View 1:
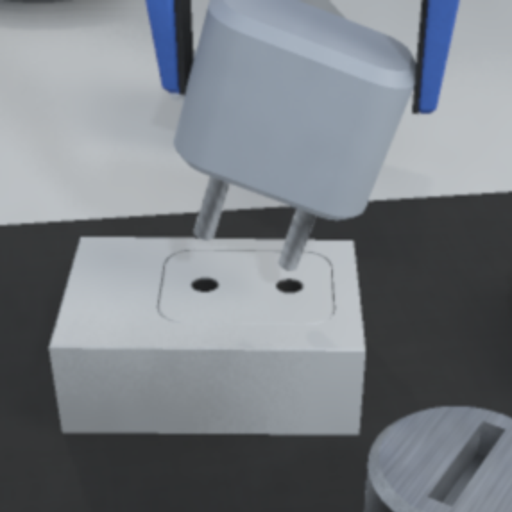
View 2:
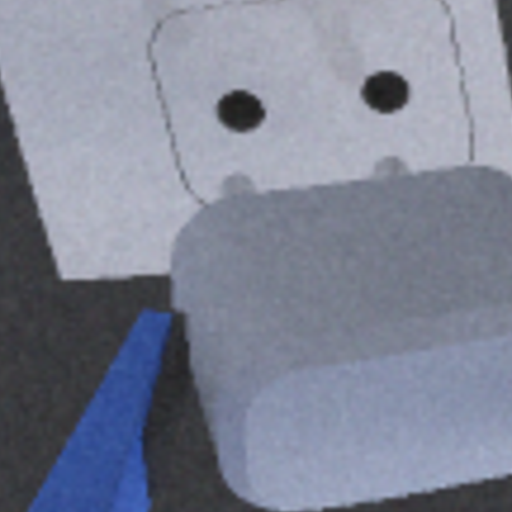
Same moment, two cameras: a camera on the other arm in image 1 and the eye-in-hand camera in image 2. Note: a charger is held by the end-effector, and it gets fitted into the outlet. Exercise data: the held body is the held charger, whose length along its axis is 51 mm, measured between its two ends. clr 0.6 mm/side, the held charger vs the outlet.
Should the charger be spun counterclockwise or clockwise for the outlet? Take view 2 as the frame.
Counterclockwise

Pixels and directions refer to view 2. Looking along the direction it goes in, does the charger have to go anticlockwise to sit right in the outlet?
Yes

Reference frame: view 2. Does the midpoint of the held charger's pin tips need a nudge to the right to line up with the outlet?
no

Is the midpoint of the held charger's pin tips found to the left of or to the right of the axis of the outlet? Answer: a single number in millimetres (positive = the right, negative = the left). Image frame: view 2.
+1

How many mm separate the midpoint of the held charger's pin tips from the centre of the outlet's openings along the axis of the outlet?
12 mm

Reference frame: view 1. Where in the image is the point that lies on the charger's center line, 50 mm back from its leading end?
x=318, y=29

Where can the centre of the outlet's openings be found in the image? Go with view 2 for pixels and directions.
x=312, y=102

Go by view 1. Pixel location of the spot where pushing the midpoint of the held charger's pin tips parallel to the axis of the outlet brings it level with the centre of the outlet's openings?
x=245, y=297

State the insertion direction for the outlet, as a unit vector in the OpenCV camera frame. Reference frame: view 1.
[-0.03, 0.77, 0.64]

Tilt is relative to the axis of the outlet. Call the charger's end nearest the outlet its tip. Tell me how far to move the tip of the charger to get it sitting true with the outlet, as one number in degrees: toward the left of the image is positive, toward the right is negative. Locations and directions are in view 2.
-16°

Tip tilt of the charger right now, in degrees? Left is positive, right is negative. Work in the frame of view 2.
+16°

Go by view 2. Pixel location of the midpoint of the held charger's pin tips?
x=313, y=178

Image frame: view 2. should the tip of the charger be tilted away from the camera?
no

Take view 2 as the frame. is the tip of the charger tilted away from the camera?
yes

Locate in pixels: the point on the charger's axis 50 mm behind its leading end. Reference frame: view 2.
x=436, y=415

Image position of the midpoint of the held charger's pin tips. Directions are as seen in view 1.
x=245, y=251

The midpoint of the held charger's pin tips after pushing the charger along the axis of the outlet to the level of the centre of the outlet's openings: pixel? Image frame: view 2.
x=318, y=135

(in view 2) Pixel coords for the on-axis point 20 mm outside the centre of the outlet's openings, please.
x=302, y=178

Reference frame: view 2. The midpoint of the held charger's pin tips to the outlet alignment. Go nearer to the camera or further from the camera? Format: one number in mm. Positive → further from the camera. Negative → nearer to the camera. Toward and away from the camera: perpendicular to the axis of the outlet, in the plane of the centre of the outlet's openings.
-5

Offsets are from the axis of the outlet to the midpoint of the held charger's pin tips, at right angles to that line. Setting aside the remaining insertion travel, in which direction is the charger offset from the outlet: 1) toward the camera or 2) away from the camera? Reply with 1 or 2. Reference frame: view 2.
2

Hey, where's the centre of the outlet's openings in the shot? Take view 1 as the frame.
x=247, y=285

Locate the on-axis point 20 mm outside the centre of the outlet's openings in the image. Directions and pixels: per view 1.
x=246, y=205

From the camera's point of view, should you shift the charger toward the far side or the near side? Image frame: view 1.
The far side

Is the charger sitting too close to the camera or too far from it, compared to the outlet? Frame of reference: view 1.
Too close
